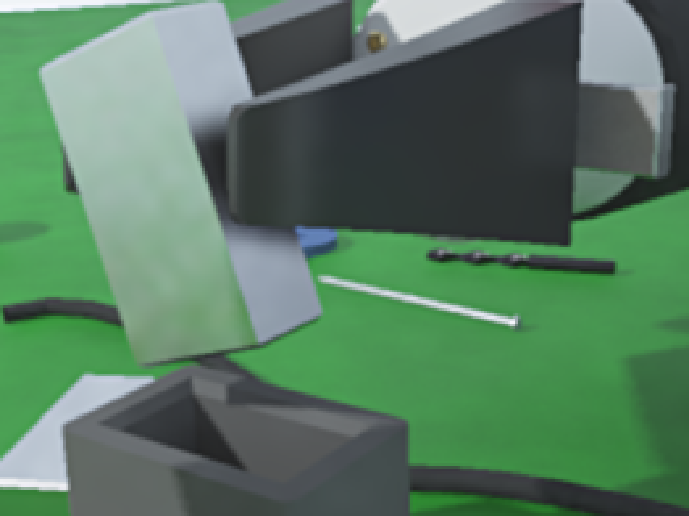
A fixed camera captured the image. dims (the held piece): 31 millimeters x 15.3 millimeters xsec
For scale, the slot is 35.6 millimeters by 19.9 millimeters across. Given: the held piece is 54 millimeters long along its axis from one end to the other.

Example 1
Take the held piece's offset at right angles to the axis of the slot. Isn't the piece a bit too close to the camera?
No

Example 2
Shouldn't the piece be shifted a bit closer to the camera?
Yes

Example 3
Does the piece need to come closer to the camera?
Yes.

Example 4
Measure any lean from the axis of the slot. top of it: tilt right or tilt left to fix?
right

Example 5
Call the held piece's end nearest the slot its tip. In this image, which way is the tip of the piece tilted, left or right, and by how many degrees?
Right, 14 degrees

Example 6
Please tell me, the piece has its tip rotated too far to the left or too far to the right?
Too far to the right.

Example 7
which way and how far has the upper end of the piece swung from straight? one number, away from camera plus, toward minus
+13°

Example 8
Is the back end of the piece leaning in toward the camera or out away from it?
away
